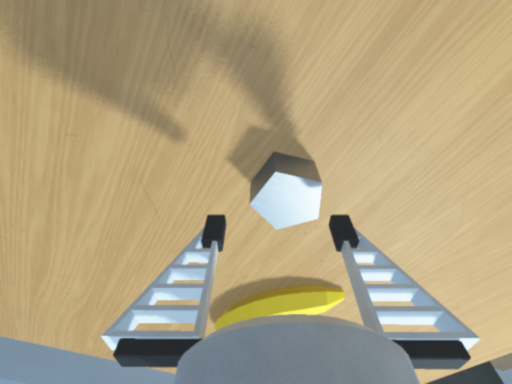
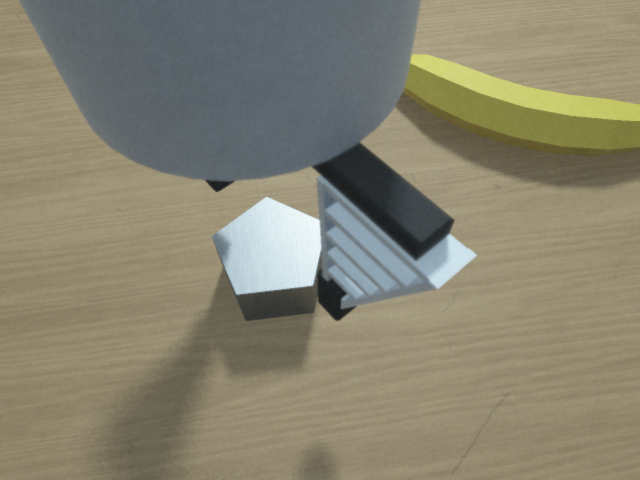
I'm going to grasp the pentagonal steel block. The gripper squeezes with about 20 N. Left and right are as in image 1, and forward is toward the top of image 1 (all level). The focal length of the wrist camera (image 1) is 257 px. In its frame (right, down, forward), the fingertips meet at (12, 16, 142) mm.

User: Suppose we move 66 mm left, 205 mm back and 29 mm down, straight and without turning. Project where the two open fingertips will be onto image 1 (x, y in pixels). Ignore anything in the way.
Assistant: (182, 337) and (233, 337)

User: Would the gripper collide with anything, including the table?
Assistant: Yes
